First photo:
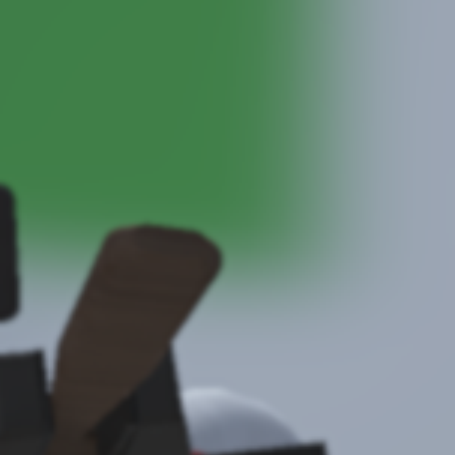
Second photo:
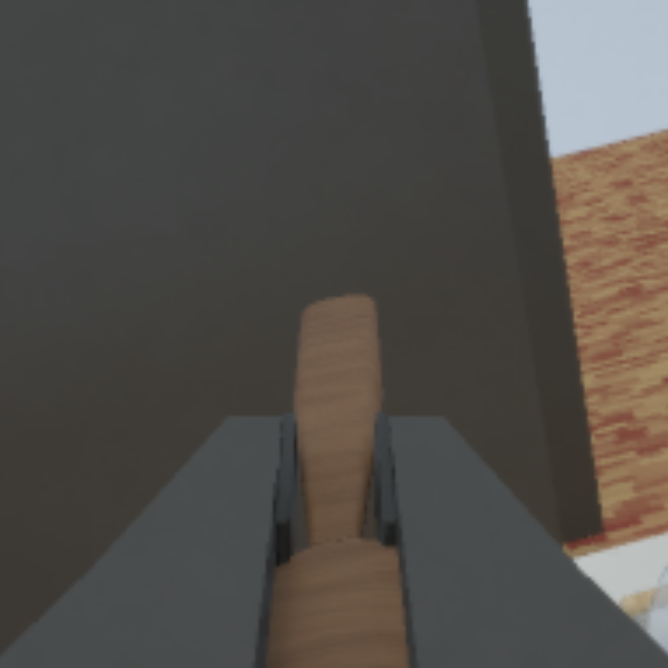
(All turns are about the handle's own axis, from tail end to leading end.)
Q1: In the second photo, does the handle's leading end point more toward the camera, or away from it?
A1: Away
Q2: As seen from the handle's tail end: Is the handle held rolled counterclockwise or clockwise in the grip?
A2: Counterclockwise
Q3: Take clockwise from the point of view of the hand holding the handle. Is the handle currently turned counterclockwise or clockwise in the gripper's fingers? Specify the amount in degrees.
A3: 12.1° counterclockwise
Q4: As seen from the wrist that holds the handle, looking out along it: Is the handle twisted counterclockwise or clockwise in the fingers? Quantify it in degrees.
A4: 12.1° counterclockwise
